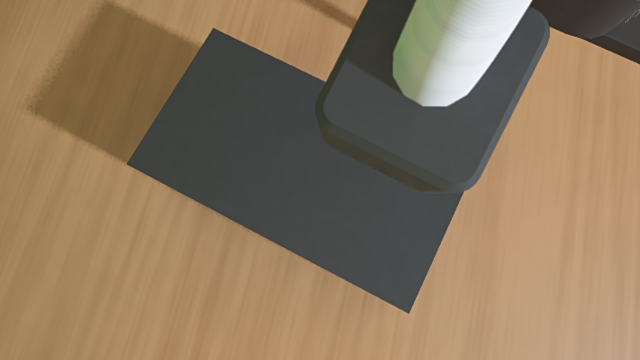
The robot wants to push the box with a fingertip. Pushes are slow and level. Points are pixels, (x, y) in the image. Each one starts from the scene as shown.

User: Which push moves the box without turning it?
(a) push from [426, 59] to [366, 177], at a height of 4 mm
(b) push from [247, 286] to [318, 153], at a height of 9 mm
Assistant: (b)

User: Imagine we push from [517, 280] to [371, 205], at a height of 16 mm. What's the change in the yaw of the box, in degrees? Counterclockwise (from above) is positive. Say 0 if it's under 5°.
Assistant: 0

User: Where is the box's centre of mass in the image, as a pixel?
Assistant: [305, 170]
